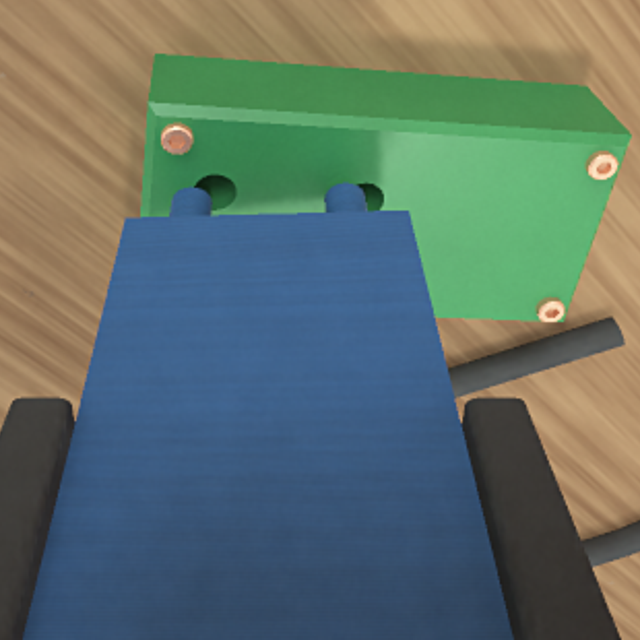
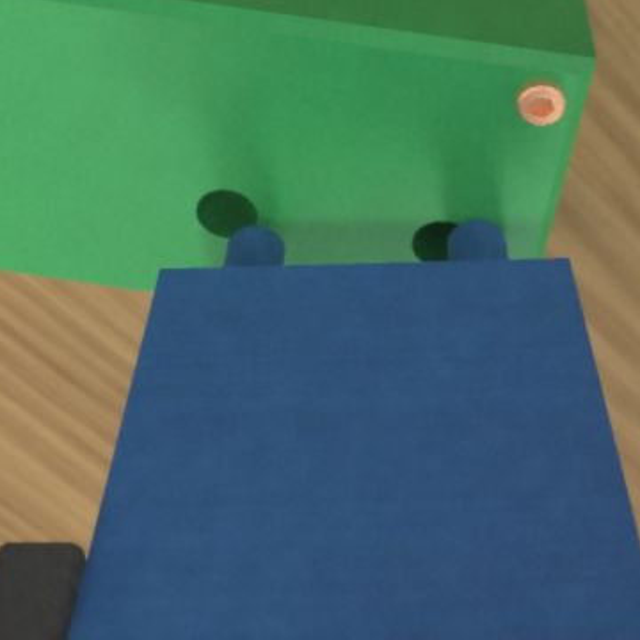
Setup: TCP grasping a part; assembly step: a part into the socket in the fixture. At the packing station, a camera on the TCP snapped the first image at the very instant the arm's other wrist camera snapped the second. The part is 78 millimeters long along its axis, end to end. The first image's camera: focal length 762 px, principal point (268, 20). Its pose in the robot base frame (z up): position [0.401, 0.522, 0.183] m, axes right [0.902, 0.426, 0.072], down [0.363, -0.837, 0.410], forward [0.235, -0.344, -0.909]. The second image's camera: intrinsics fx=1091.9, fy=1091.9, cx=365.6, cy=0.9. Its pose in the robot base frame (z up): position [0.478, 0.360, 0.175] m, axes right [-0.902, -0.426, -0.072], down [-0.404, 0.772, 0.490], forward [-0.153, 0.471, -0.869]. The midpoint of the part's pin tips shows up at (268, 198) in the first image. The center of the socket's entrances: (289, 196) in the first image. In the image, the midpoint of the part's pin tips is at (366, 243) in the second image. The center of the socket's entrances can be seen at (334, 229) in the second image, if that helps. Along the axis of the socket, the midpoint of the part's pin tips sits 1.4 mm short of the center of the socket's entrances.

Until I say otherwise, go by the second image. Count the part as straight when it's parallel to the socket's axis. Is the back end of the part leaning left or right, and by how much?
Right, 3.9°

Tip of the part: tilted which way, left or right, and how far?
3.9° to the left

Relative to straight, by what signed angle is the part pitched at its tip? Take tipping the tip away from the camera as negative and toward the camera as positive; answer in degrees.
-3.0°

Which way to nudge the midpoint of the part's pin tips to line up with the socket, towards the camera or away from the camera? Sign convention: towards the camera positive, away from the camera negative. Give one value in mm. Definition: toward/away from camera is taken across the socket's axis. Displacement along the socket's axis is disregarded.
+0.3

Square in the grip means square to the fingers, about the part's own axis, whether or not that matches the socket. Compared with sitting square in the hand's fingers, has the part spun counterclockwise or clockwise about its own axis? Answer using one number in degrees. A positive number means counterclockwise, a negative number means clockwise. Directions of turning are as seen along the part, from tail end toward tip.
+2.0

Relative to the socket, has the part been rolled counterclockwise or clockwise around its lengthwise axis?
Counterclockwise

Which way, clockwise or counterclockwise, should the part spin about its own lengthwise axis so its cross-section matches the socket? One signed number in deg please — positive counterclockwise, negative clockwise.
-9.0

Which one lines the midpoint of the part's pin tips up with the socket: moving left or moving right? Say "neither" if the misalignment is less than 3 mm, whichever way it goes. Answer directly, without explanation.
Left

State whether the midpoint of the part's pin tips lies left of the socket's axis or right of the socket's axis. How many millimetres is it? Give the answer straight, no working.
Right, 4.1 mm
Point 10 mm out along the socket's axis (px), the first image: (295, 232)
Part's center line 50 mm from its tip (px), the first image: (268, 469)
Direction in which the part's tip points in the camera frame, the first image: [0.00, -0.45, 0.89]
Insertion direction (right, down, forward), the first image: [-0.07, -0.41, 0.91]
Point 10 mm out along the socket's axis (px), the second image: (326, 286)
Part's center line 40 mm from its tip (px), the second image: (366, 524)
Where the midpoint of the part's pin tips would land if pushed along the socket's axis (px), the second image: (367, 235)
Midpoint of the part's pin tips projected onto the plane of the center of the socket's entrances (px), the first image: (267, 194)

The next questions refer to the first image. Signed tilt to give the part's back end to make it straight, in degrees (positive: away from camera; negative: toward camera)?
-2.1°

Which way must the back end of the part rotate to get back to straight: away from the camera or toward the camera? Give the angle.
Toward the camera, 2.1°

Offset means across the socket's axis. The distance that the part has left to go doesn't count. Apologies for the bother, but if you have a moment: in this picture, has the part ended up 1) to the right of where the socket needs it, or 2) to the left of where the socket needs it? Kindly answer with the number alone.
2

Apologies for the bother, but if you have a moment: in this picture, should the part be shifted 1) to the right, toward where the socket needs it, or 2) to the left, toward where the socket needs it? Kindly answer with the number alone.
1
